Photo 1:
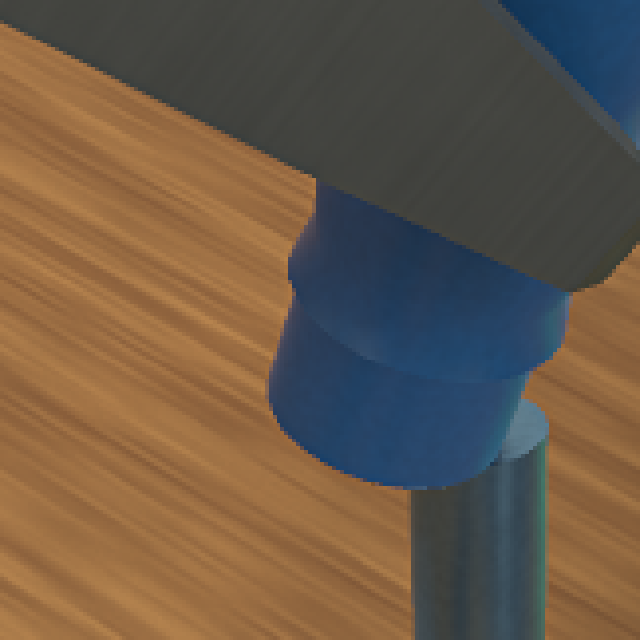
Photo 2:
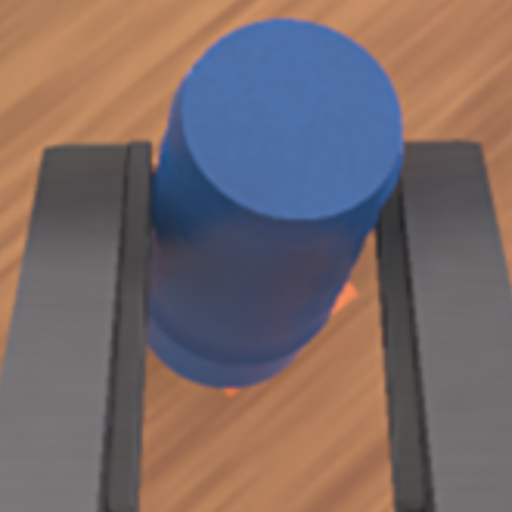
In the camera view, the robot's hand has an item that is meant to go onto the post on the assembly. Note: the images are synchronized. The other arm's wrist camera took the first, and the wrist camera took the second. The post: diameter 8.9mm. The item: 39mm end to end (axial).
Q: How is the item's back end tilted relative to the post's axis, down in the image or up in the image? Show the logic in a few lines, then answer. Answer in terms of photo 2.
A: Leading end at (224, 305)
30 mm back along its center line: (275, 165)
If it were straight, that would be at (216, 280)
The difference has a component of 117.0 px up in the image
At about 13.23 px/mm, that's 117.0 / 13.23 = 8.8 mm
Its back end leans asin(8.8 / 30) = 17° that way, so its leading end points down in the image
=> Up

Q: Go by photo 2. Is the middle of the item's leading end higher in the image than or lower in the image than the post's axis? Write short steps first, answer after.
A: Leading end at (224, 305), post at (222, 239)
Gap along the axis ≈ 2.6 mm
Pushed straight on, it lands at (224, 307)
Its miss has a component of 67.7 px down in the image
Scale that way ≈ 11.25 px/mm
Offset = 67.7 / 11.25 = 6.0 mm
=> Lower

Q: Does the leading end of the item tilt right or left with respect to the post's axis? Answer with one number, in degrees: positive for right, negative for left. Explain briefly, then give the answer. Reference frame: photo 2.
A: Leading end at (224, 305)
30 mm back along its center line: (275, 165)
If it were straight, that would be at (216, 280)
The difference has a component of 57.8 px right
At about 13.36 px/mm, that's 57.8 / 13.36 = 4.3 mm
Its back end leans asin(4.3 / 30) = 8° that way, so its leading end points left
=> -8

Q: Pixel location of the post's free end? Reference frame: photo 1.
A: (477, 428)

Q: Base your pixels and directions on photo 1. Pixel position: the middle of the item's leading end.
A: (383, 412)

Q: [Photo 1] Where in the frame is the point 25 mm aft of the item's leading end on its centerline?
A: (512, 59)

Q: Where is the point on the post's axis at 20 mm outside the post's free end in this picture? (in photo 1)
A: (474, 137)

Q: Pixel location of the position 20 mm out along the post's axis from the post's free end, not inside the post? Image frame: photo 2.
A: (218, 217)

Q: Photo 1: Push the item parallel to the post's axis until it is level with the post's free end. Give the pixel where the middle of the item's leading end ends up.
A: (384, 447)

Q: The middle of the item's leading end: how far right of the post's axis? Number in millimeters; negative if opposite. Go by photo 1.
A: -5.9

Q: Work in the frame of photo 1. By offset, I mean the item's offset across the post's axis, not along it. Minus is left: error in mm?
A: -5.9 mm
